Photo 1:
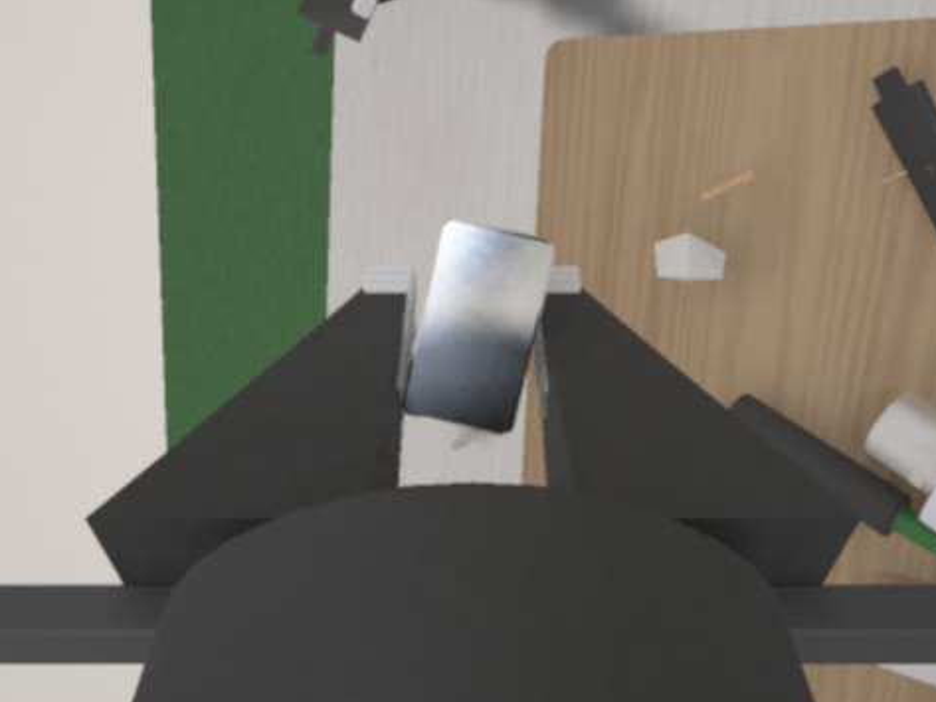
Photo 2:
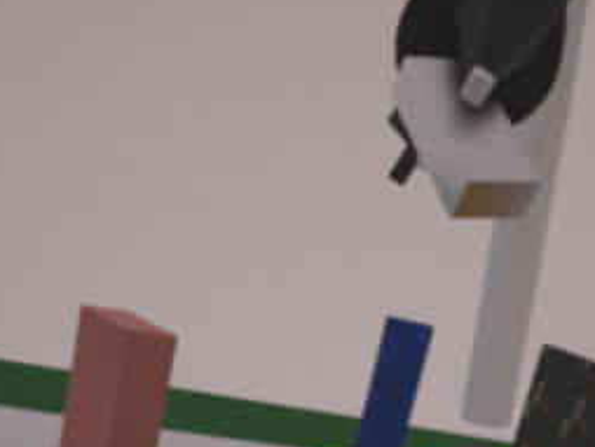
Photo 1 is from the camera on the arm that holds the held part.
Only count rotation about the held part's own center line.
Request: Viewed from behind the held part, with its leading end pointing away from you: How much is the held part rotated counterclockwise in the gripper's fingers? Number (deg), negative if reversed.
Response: -13
